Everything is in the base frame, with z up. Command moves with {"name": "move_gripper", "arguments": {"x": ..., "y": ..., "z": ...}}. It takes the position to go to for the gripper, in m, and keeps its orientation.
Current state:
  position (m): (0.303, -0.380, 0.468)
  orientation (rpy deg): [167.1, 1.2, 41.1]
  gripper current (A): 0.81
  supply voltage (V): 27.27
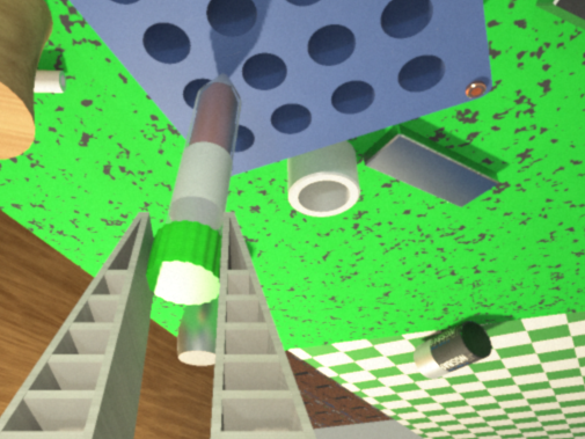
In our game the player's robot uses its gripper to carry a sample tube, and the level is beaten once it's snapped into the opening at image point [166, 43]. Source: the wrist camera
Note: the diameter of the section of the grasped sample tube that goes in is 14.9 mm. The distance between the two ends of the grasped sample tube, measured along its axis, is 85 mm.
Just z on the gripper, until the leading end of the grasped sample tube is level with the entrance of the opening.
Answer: {"name": "move_gripper", "arguments": {"x": 0.303, "y": -0.380, "z": 0.468}}
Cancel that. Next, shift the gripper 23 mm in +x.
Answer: {"name": "move_gripper", "arguments": {"x": 0.326, "y": -0.380, "z": 0.468}}
